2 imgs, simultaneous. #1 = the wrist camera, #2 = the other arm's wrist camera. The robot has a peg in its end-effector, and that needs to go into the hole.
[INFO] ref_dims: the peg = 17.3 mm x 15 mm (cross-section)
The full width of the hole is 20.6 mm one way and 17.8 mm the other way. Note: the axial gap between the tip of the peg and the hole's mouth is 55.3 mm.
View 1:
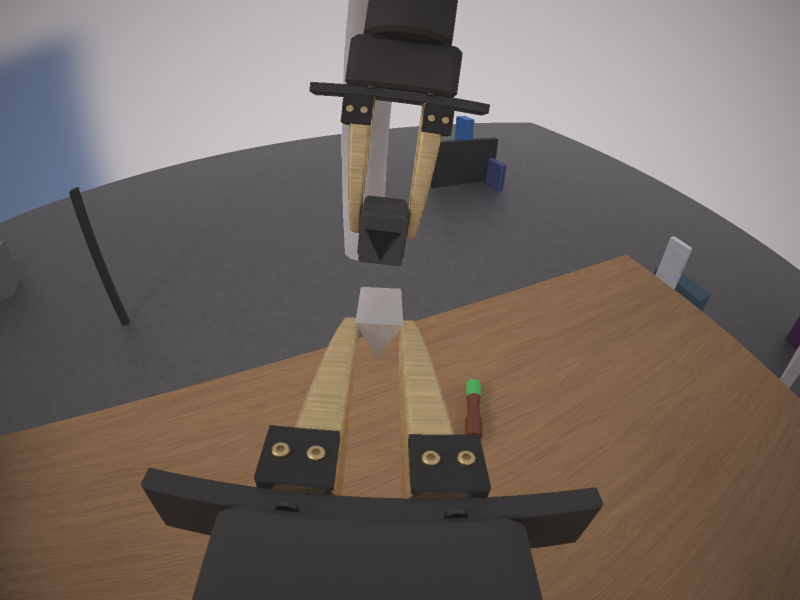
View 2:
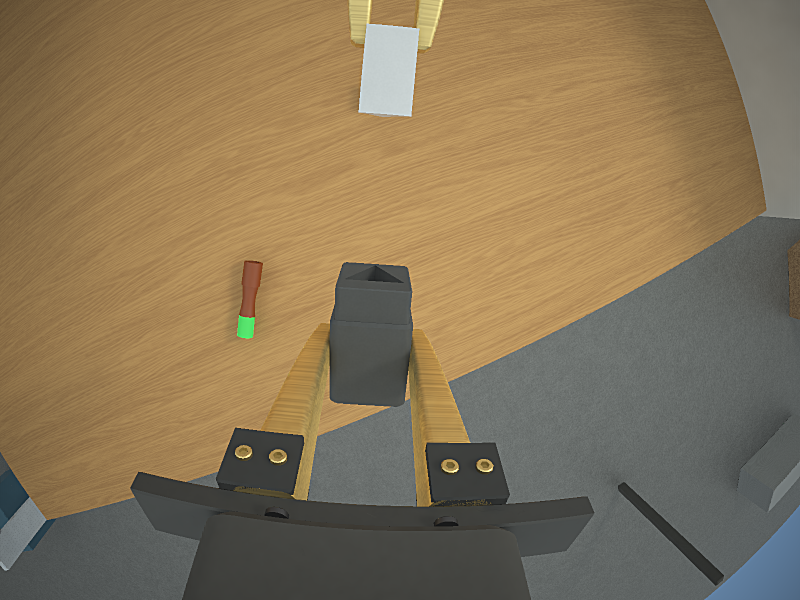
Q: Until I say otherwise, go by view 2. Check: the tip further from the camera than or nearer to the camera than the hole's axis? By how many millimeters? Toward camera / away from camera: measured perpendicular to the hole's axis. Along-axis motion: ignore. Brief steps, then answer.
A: View 2: tip at x=384, y=115, hole at x=374, y=275
View 1: tip at x=380, y=298, hole at x=382, y=241
Let g be the gap along the axis, d the offset away from view 2's camera, and s the offset to the right in view 2
s ≈ -1.0 mm
In view 2 it looks 54.9 mm out along the axis: 0.95 g + 0.32 d = 54.9
In view 1 it looks 24.8 mm out along the axis: 0.31 g + 0.95 d - 0.05 s = 24.8
Solving: g = 55.1 mm, d = 8.1 mm
=> 8.1 mm further

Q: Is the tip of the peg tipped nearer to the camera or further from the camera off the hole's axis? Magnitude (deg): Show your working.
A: If it were straight, the peg would be seen about 94° from end-on
It's seen about 94° from end-on
Its back end leans 94 - 94 = 0°
=> 0°

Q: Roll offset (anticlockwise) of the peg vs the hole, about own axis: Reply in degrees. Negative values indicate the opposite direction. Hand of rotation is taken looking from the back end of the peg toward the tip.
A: 4

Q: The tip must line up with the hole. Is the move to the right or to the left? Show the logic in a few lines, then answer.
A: Tip at x=384, y=115, hole at x=374, y=275
Gap along the axis ≈ 55.3 mm
Pushed straight in, it lands at x=372, y=268
Its miss has a component of 2.8 px to the left
Scale that way ≈ 2.79 px/mm
Offset = 2.8 / 2.79 = 1.0 mm
=> Right
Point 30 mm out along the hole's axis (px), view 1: x=381, y=260
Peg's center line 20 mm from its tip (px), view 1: x=379, y=320
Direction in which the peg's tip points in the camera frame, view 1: [-0.02, -0.45, 0.89]
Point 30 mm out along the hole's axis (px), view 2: x=381, y=189
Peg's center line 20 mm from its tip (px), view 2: x=389, y=59
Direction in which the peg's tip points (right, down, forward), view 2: [-0.09, 0.92, 0.37]
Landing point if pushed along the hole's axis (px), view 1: x=382, y=254
